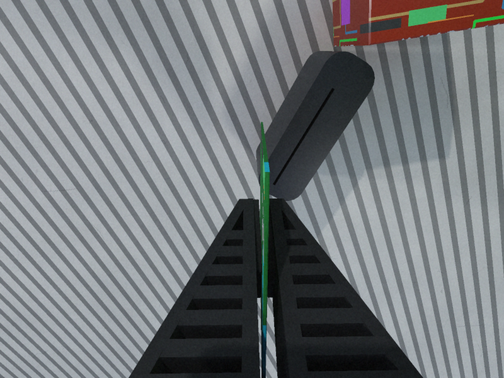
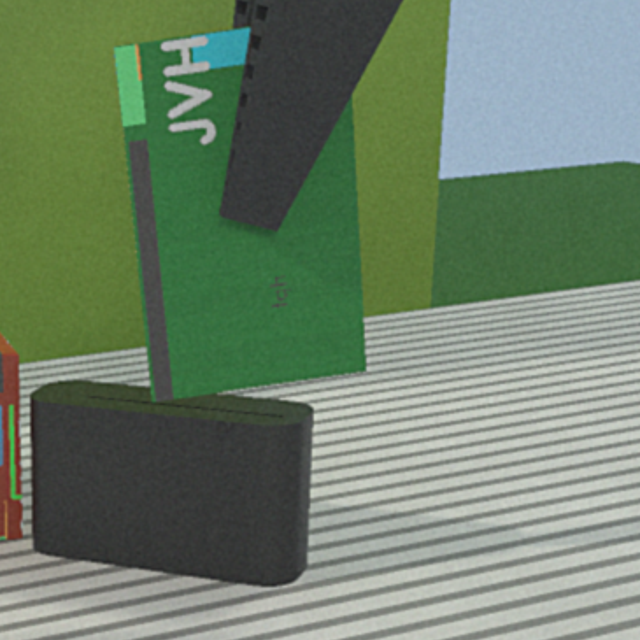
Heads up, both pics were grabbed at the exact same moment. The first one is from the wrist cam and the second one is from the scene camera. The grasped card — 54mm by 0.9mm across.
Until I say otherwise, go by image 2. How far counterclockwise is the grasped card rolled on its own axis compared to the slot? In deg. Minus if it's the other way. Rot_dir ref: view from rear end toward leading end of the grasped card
28
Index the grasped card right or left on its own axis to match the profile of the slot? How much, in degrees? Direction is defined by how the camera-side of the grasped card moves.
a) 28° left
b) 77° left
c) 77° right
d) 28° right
a
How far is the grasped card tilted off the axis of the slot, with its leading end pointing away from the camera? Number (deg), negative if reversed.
3
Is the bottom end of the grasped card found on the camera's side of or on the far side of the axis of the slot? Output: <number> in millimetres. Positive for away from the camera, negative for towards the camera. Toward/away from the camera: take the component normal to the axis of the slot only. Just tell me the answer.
-17.1
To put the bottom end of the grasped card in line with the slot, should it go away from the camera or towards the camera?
away
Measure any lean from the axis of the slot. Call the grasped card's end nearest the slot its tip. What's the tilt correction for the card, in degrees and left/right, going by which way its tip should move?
6° left
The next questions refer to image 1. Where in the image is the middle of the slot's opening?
[301, 139]
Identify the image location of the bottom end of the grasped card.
[261, 179]
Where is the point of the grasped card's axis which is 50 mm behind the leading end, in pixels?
[262, 223]
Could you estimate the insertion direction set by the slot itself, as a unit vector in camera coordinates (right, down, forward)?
[-0.01, -0.42, 0.91]
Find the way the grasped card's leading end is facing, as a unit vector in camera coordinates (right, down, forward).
[0.02, -0.31, 0.95]
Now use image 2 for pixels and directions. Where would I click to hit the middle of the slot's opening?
[182, 406]
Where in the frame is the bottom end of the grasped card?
[259, 386]
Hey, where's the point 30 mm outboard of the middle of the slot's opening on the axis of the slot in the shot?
[183, 292]
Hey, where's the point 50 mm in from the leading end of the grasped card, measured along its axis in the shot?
[243, 186]
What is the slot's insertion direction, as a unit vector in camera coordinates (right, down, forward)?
[0.02, 0.93, 0.36]
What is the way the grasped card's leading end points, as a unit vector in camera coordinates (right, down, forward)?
[0.13, 0.91, 0.40]
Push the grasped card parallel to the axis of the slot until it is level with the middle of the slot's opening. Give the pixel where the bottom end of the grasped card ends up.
[258, 425]
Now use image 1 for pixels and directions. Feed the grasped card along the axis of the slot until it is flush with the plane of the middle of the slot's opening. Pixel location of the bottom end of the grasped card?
[260, 171]
